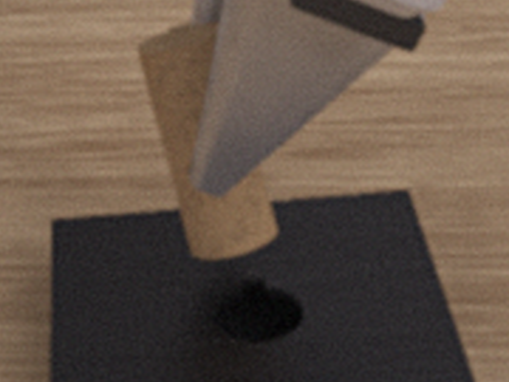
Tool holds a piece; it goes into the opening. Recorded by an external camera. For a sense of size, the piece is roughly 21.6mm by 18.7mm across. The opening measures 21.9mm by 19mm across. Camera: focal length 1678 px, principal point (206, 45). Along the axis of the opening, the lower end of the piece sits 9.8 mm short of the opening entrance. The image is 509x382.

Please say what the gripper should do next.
Swing the piece's upper end 11° right and 14° to the near side, pivoting on its lower end. Move the piece 4.3 mm right and 13.1 mm to the near side. Then guide it straight in.

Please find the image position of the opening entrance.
(258, 313)

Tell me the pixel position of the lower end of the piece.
(234, 240)

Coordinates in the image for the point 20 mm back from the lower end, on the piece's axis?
(210, 152)

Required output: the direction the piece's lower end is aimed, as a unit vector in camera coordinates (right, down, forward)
[0.25, 0.94, 0.22]

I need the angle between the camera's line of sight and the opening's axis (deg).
54

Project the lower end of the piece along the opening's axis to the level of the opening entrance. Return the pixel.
(236, 278)

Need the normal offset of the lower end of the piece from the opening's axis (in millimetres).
13.8
